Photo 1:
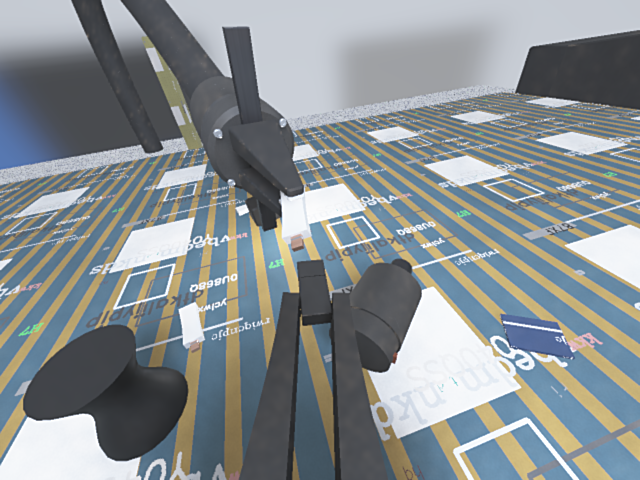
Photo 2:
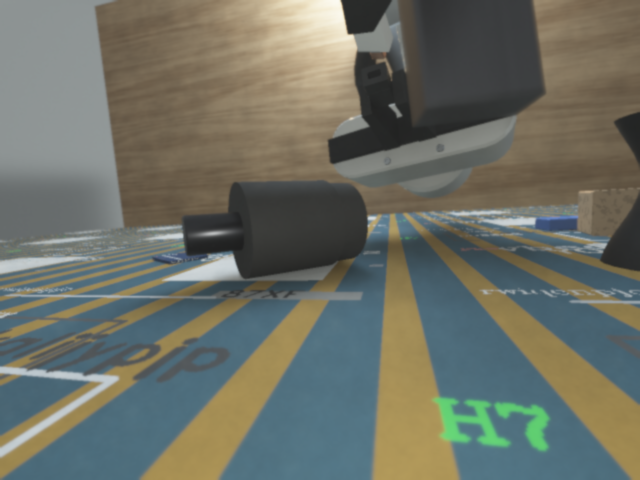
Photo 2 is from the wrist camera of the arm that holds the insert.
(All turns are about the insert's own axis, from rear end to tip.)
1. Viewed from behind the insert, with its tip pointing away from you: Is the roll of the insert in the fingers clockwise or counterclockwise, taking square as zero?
clockwise
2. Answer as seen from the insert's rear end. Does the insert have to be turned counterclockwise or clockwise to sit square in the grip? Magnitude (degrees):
22° counterclockwise
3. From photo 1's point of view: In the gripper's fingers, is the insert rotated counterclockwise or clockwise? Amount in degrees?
22° counterclockwise
